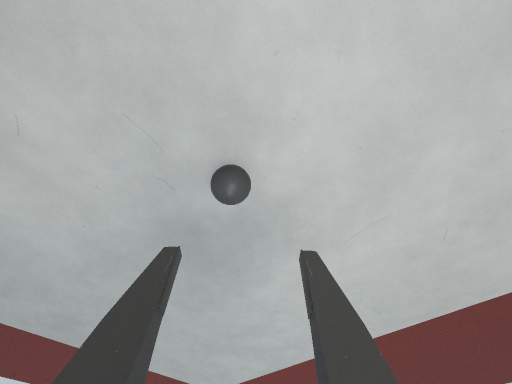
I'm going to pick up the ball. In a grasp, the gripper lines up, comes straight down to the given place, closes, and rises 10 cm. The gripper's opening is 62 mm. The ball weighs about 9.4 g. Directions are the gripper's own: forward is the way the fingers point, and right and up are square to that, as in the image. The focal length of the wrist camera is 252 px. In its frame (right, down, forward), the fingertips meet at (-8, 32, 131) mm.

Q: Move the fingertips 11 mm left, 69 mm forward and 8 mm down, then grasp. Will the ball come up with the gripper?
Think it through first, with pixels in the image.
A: Open fingertips: (190, 186) and (272, 188)
Their height above the table: 18 mm
Way in: clear.
The fingers overlap it by 13 mm from their tips.
Width at the pads: 29 mm
Once gripped, the pads press on it about 10° from head-on.
Weight: about 9.4 g
Center of mass: (230, 184), 1 mm horizontally from the middle of where it's gripped
The pads can hold that.
Answer: Yes
